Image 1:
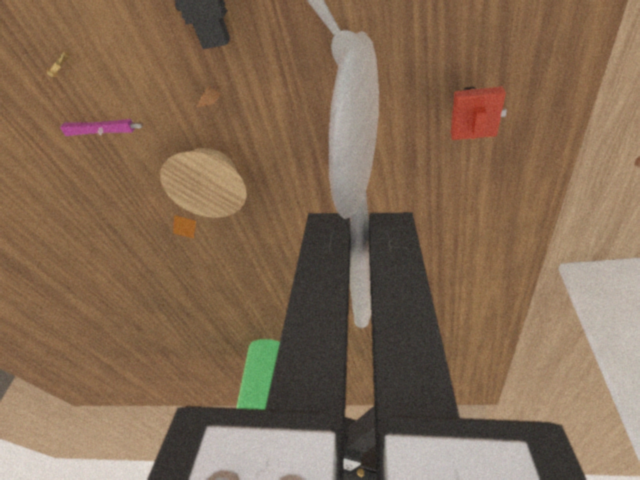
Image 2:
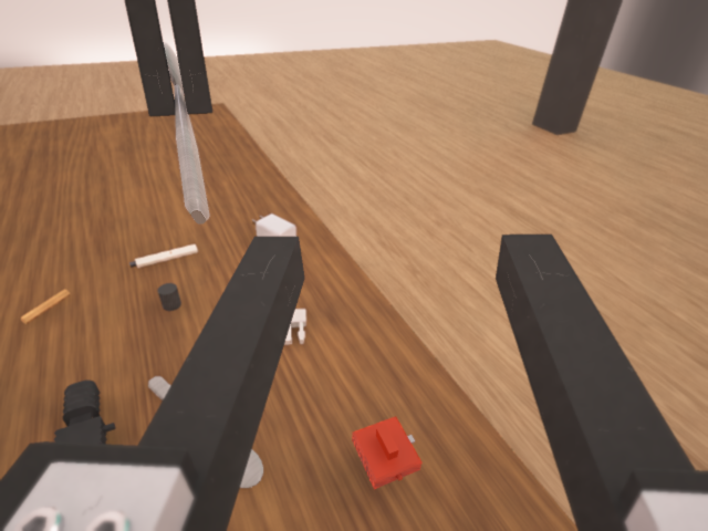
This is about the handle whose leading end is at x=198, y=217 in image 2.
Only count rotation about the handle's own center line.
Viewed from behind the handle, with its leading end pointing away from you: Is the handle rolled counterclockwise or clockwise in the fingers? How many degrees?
clockwise, 16°
